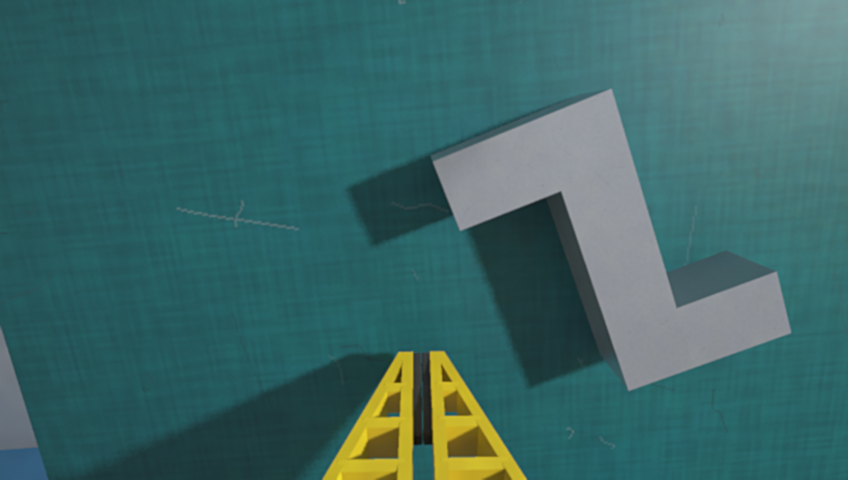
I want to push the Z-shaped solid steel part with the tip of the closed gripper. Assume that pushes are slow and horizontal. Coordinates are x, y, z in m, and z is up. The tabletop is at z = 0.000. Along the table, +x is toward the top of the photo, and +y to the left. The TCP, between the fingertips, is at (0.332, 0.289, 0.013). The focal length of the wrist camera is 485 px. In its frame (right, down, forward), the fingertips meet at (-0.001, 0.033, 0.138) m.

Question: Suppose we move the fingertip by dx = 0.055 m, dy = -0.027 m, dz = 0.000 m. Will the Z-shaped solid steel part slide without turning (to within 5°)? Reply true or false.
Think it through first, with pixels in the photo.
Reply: The push goes from (421, 357) to (525, 162).
In the photo, it goes mostly up.
The center of mass is at (605, 241).
The push's line passes left of the center of mass.
Pushing up, left of the center of mass, turns it clockwise.
Answer: false
